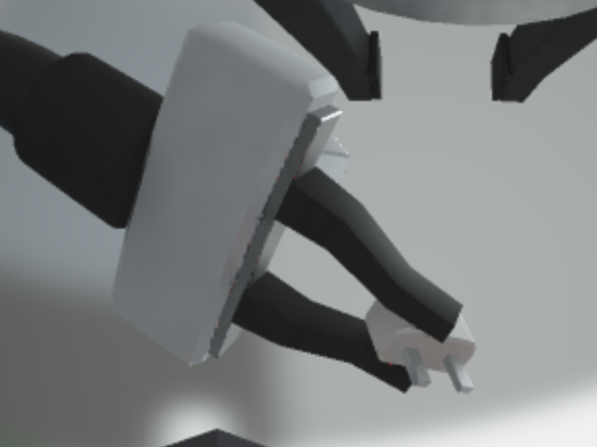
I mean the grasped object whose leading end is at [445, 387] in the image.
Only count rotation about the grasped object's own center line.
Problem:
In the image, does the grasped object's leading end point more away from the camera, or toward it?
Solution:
Toward

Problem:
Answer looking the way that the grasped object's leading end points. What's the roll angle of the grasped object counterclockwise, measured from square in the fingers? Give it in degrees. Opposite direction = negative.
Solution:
3
